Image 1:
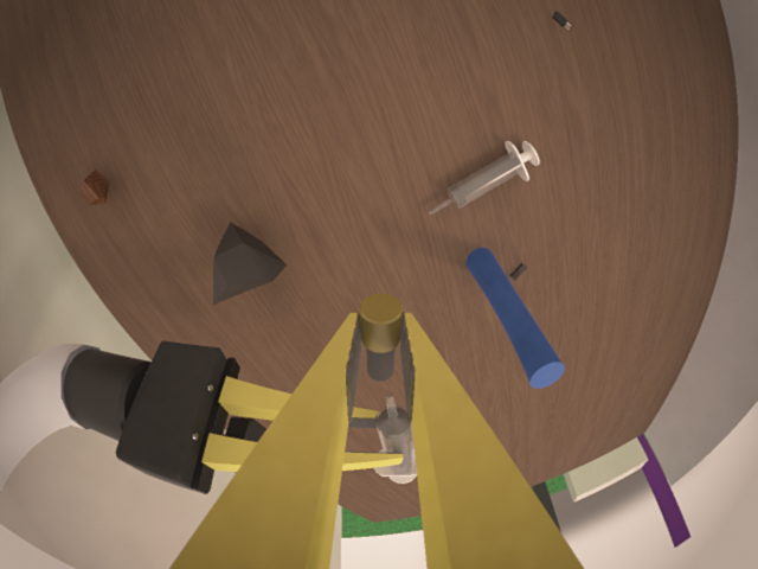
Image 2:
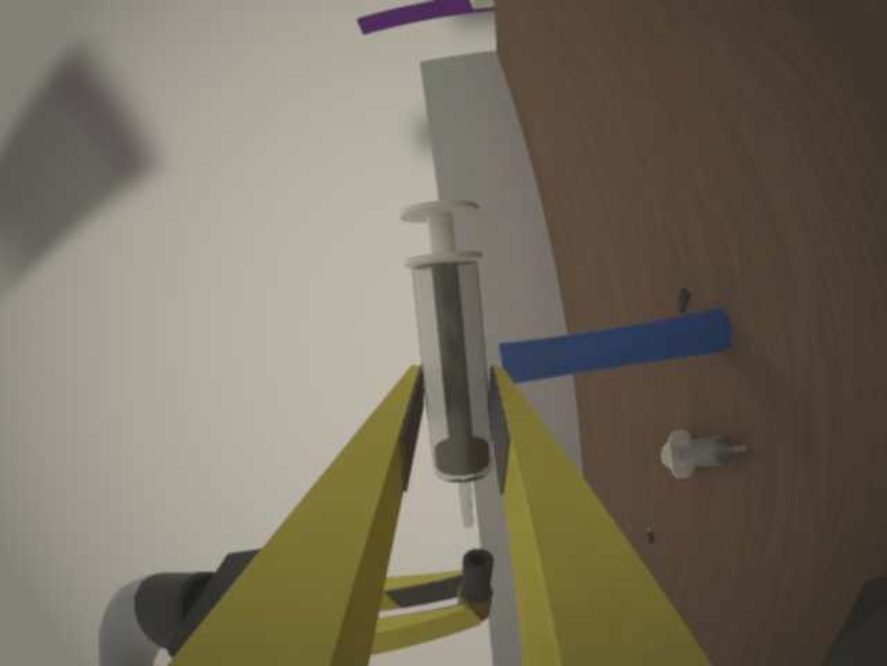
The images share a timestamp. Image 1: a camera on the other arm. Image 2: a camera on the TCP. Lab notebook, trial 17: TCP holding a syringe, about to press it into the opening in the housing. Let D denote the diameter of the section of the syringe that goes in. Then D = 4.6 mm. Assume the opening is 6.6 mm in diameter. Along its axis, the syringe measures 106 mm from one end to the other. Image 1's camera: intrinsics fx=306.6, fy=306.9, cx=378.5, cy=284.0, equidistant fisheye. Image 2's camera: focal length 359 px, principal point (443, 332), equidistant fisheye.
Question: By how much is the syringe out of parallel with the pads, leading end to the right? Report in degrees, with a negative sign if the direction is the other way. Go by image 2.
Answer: 6
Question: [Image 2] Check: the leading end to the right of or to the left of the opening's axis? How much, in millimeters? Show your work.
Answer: Leading end at (468, 524), opening at (478, 559)
Gap along the axis ≈ 15.0 mm
Pushed straight in, it lands at (467, 551)
Its miss has a component of 11.6 px to the left
Scale that way ≈ 2.67 px/mm
Offset = 11.6 / 2.67 = 4.3 mm
So: 4.3 mm left
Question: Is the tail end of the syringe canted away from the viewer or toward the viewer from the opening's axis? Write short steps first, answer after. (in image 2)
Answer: Leading end at (468, 524)
50 mm back along its center line: (456, 393)
If it were straight, that would be at (472, 400)
The difference has a component of 8.0 px away from the viewer
At about 1.38 px/mm, that's 8.0 / 1.38 = 5.8 mm
Its tail end leans asin(5.8 / 50) = 7° that way, so its leading end points toward the viewer
So: away
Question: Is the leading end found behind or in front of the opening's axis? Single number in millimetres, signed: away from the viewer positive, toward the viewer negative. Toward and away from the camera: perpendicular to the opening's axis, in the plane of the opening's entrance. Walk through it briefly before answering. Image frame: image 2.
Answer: Image 2: leading end at (468, 524), opening at (478, 559)
Image 1: leading end at (389, 394), opening at (380, 369)
Let g be the gap along the axis, d the offset away from image 2's camera, and s the offset to the right in image 2
s ≈ -4.3 mm
In image 2 it looks 12.6 mm out along the axis: 0.64 g + 0.77 d + 0.02 s = 12.6
In image 1 it looks 4.2 mm across the axis (right is positive): 1.0 d - 0.06 s = 4.2
Solving: g = 15.1 mm, d = 3.9 mm
So: 3.9
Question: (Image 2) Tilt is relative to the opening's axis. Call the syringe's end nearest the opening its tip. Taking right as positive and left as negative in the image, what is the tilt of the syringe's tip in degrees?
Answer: 6°
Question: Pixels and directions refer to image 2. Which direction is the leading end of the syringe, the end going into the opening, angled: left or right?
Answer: right
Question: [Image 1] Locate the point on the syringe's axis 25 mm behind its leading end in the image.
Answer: (393, 419)
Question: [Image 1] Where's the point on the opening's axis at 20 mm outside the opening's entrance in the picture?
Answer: (380, 391)
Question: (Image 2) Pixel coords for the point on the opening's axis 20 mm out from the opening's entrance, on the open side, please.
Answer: (480, 523)
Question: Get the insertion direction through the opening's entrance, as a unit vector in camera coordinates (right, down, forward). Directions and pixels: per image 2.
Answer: [0.01, 0.97, 0.24]
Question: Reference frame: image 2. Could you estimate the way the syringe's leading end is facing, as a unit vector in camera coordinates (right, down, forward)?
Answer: [0.10, 0.99, 0.12]
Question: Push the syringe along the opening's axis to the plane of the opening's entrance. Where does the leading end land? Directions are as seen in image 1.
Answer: (390, 377)
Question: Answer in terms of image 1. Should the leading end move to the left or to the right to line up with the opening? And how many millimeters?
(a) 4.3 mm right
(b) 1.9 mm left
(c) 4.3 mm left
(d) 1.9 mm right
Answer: c
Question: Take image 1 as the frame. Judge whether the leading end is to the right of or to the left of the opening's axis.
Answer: right
